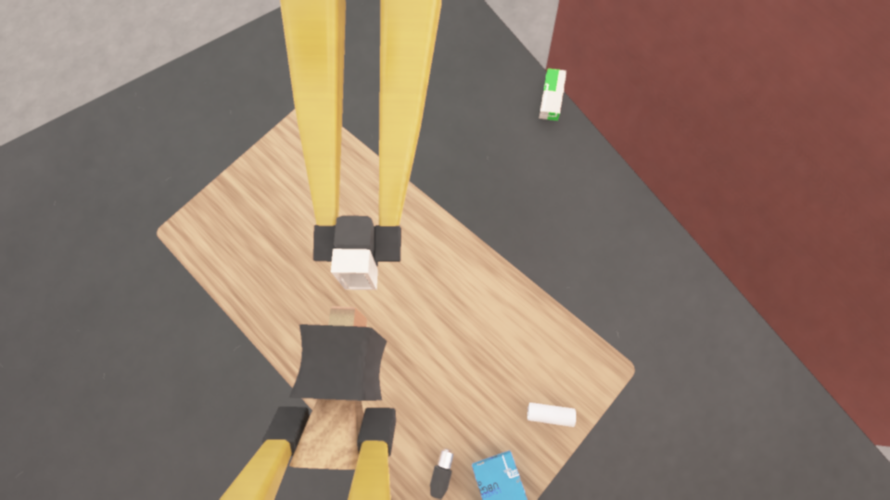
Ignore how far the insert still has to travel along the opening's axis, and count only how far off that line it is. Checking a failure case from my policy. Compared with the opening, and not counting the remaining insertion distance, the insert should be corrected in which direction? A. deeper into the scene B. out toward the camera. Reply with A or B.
A
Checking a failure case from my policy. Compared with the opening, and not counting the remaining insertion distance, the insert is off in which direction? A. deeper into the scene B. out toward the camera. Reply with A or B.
B
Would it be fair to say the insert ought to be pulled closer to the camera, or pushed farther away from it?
pushed
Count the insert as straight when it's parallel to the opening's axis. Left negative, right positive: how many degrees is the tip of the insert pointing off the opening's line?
2°
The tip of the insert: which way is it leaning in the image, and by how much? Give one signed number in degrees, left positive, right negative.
-2°
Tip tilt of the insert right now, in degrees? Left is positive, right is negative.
-2°
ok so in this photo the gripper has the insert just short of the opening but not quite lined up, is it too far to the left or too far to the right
too far to the left
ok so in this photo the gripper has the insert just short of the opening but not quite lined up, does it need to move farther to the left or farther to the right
farther to the right
